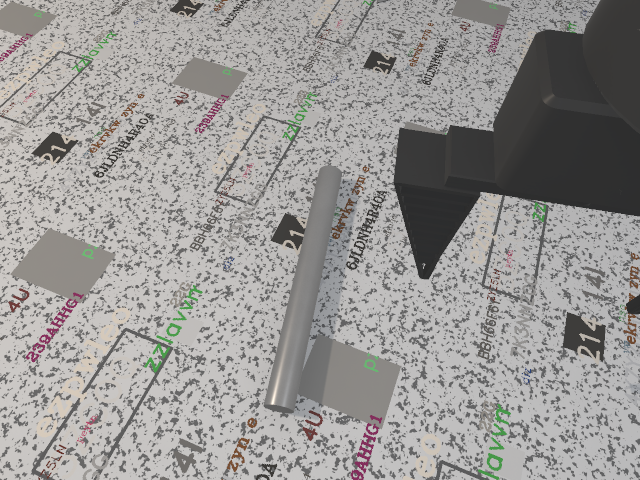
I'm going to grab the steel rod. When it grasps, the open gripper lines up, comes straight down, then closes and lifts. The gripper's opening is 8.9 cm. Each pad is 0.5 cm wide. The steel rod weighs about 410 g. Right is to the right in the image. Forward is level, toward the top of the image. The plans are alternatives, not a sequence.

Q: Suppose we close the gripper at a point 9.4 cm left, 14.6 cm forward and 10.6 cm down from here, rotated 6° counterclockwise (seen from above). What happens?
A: It swings in the fingers, since they grip too far from its center of mass.

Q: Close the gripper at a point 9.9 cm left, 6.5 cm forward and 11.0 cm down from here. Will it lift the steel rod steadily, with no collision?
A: Yes.

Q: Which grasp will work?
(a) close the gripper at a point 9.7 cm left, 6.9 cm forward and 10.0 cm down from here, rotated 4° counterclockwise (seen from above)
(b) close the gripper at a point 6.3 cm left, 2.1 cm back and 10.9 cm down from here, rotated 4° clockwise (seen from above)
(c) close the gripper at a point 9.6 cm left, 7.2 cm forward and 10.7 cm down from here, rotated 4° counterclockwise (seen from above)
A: (c)

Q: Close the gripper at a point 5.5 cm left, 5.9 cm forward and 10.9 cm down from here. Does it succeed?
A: No.

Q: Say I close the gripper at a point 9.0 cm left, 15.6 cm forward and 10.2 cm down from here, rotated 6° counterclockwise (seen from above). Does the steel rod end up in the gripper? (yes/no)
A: no

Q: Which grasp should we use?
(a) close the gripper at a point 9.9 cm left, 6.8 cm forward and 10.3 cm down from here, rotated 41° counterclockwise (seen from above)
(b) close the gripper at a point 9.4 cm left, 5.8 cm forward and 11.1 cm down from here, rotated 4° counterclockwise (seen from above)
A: (b)

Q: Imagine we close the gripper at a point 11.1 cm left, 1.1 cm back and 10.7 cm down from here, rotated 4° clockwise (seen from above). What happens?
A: It swings in the fingers, since they grip too far from its center of mass.

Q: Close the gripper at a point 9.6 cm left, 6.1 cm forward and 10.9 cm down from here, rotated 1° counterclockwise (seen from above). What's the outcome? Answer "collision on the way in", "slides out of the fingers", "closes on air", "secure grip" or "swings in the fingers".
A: secure grip
